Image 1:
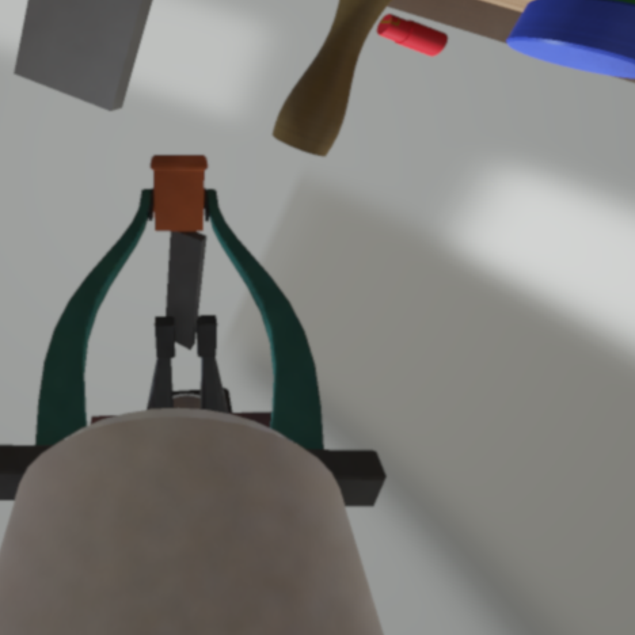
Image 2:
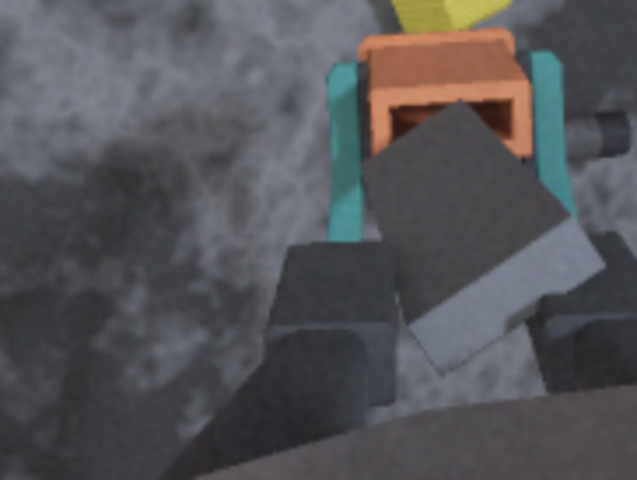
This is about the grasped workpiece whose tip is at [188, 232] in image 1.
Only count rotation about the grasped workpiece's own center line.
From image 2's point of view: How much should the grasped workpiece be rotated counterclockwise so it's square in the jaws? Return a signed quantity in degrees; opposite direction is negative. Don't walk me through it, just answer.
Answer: -31
